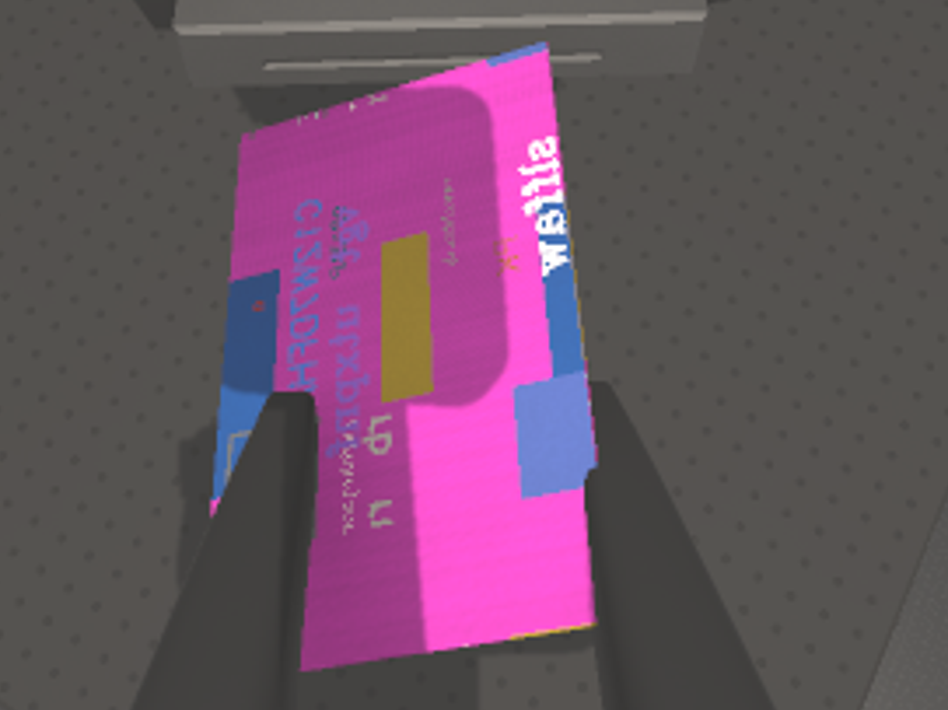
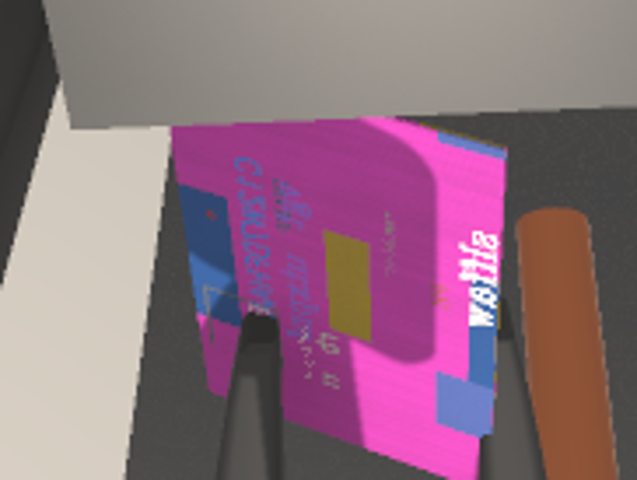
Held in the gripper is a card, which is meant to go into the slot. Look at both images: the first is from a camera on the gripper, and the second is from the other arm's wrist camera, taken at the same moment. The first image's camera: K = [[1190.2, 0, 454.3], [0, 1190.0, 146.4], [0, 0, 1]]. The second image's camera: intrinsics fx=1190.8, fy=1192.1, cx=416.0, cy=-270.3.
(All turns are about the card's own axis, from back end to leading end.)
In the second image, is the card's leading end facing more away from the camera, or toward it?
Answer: Toward
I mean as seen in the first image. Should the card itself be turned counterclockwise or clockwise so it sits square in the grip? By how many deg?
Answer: Clockwise, 22.9°
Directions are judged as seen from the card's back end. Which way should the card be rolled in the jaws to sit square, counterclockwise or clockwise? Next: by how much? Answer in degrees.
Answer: Clockwise, 22.9°
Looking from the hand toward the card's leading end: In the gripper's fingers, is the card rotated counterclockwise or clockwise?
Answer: Counterclockwise
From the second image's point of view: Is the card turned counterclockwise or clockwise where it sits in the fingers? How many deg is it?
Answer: Clockwise, 22.9°
